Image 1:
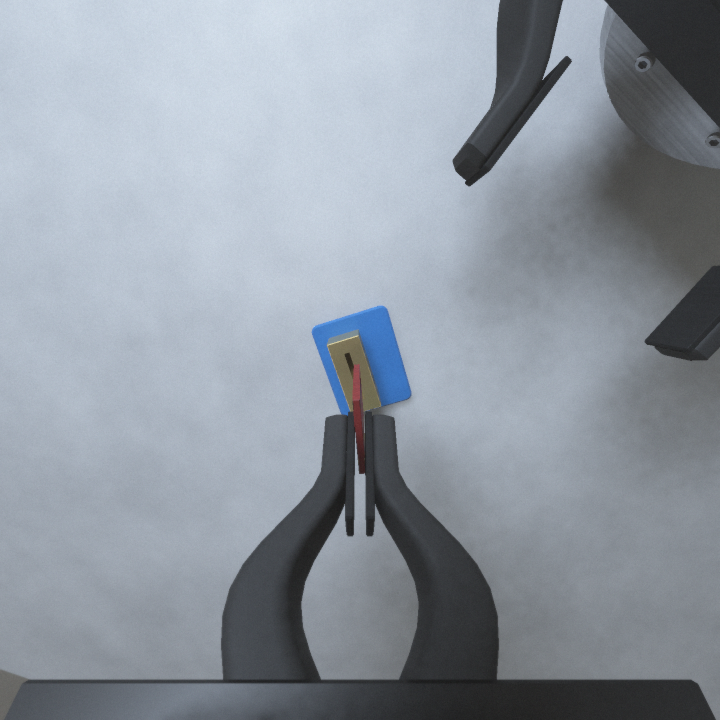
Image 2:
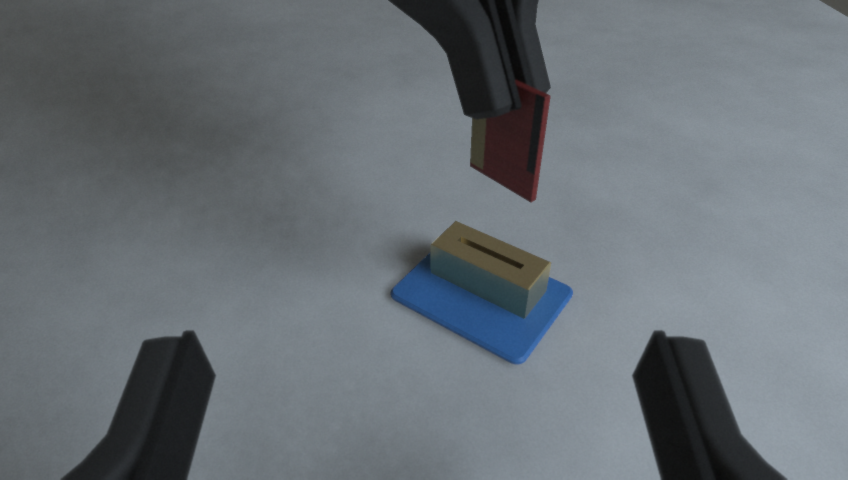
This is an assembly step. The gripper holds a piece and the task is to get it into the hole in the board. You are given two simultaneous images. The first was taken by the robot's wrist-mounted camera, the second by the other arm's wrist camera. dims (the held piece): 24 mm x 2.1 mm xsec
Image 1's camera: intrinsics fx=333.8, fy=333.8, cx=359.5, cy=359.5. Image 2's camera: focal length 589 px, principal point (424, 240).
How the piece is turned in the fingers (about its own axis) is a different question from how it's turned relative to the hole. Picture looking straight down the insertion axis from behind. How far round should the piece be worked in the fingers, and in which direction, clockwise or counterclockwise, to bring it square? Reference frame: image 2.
4° clockwise

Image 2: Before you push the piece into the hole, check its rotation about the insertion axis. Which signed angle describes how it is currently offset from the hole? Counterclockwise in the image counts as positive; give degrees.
-13°

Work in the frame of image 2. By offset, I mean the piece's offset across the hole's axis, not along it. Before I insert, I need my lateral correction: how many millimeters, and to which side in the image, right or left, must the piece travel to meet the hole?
1.7 mm, left

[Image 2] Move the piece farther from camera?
Yes

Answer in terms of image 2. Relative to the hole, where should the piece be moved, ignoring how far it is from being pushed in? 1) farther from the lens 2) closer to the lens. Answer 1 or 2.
1
